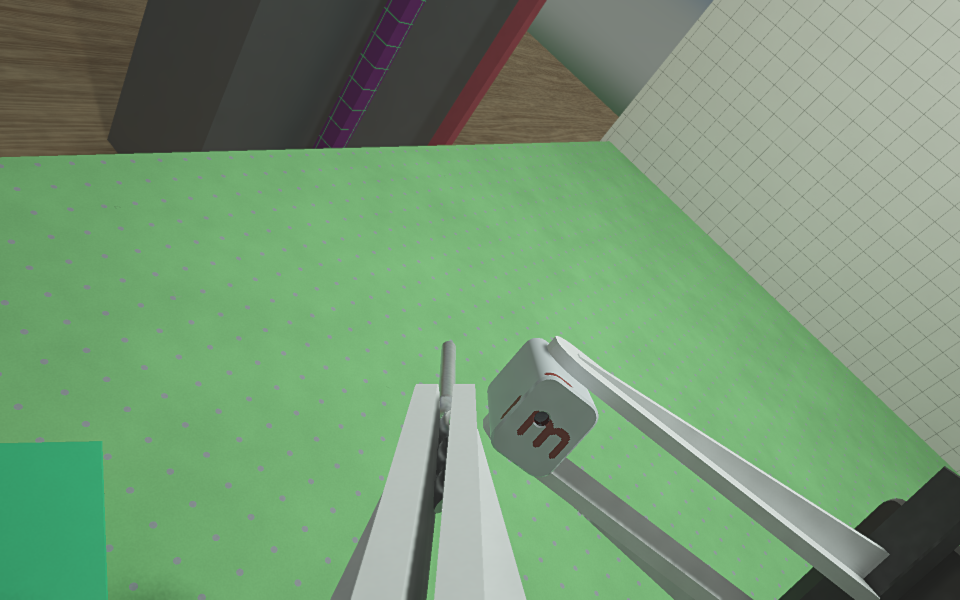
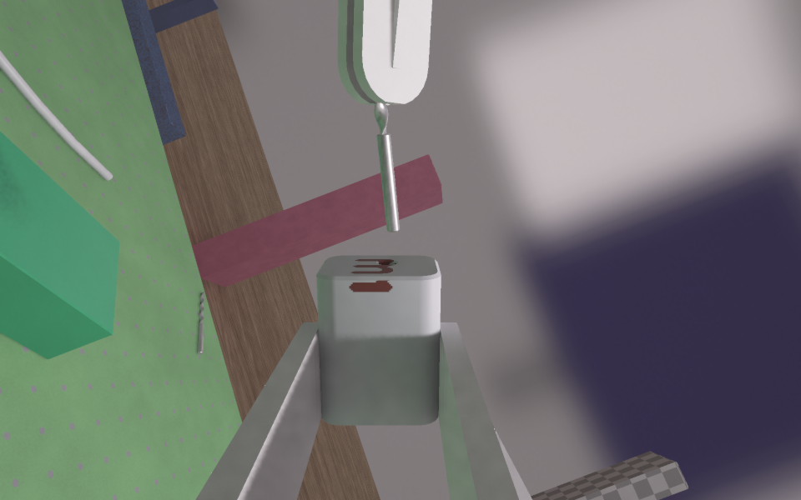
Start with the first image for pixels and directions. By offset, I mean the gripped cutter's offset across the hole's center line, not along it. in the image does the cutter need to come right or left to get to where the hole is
right
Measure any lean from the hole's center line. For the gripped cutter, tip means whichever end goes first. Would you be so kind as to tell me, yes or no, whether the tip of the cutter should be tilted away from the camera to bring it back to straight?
Yes
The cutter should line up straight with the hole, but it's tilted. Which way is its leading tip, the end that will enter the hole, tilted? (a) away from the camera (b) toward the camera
b
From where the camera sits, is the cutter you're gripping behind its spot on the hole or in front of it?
In front
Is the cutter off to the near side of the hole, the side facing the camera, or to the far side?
near
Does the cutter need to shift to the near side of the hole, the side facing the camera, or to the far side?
far
